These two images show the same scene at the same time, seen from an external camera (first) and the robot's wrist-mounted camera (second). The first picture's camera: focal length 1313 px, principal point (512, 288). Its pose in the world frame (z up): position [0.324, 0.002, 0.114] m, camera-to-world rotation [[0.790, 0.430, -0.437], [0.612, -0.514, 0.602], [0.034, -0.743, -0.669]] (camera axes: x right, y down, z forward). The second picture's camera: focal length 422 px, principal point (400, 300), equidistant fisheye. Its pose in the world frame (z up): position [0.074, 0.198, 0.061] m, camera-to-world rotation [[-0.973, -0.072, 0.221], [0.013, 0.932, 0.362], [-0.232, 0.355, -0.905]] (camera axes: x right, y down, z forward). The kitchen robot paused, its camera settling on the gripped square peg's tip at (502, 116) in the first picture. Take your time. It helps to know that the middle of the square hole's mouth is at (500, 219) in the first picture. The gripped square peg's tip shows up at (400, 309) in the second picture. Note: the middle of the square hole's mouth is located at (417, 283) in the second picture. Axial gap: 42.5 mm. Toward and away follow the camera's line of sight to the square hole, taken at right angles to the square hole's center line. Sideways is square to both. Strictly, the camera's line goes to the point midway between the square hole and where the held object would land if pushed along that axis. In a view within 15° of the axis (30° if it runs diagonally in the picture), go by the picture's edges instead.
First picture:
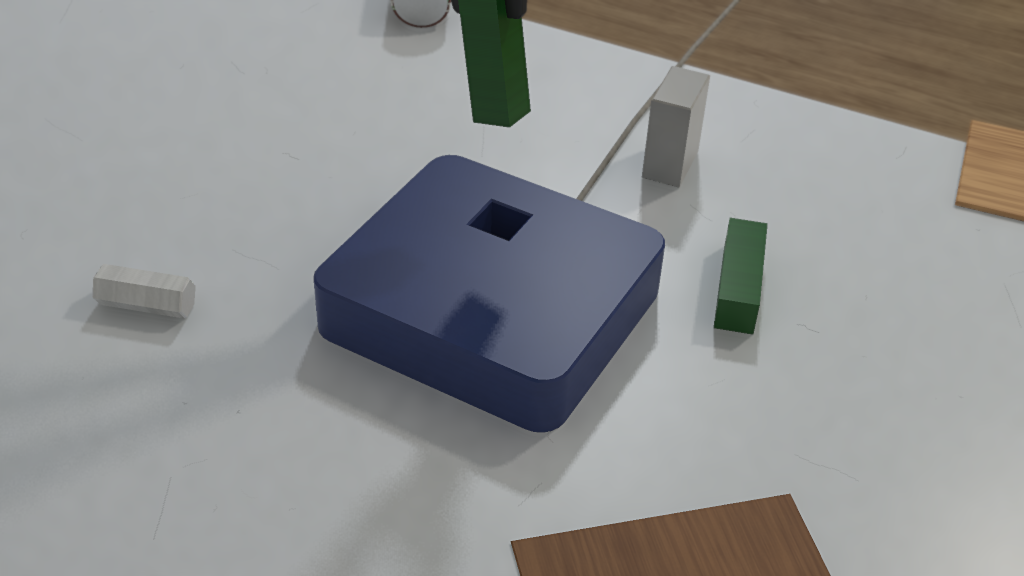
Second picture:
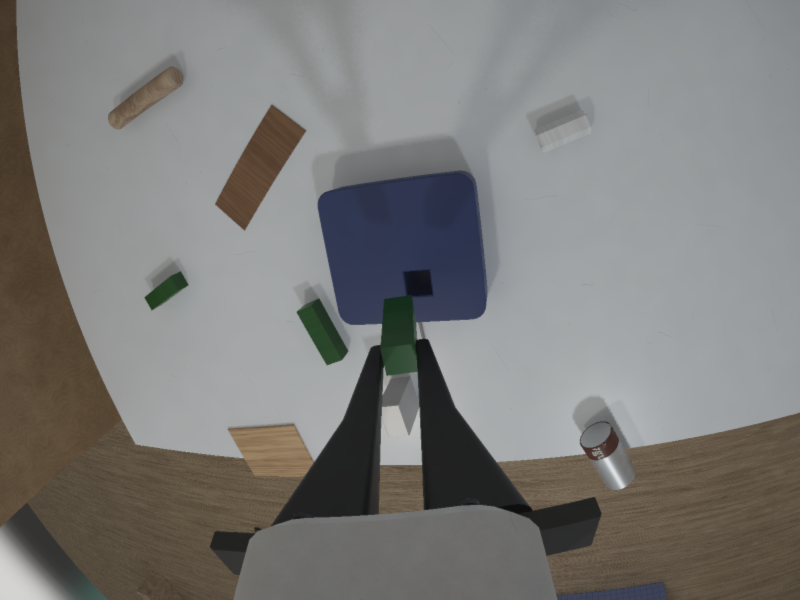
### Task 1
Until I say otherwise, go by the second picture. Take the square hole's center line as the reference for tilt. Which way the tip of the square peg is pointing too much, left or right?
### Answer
It points too much to the left.

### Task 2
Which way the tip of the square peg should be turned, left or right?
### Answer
It should be turned to the right.

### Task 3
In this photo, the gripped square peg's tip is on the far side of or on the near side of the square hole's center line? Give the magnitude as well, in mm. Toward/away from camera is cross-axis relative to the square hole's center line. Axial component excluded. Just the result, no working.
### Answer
1.0 mm to the near side
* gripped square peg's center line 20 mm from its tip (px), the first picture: (495, 56)
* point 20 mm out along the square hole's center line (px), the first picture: (501, 171)
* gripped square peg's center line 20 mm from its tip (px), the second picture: (400, 330)
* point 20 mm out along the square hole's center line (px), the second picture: (410, 295)
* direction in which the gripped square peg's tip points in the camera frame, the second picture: [0.00, -0.44, 0.90]
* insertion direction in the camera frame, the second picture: [0.23, -0.36, 0.91]
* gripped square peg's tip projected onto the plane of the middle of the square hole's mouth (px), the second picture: (417, 281)
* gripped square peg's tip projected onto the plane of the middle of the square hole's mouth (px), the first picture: (498, 221)

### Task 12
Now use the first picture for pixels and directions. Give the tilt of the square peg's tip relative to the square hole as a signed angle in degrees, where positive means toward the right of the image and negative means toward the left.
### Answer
+8°

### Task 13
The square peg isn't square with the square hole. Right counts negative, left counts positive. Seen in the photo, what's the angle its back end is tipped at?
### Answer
8°

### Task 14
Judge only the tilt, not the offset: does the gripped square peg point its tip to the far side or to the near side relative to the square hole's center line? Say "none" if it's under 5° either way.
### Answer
near side
